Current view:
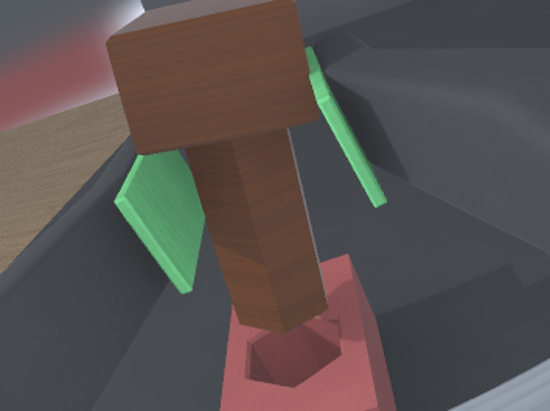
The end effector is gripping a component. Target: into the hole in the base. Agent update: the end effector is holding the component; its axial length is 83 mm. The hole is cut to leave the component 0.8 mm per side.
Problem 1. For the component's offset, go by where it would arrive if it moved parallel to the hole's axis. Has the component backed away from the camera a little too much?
Yes
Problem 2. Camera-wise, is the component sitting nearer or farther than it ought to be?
farther
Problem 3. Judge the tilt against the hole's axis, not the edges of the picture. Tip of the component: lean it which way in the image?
Right
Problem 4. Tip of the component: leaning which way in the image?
Left
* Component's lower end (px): (284, 305)
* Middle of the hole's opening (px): (293, 347)
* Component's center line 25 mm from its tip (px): (263, 230)
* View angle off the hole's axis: 49.8 degrees
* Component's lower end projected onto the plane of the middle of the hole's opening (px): (295, 327)
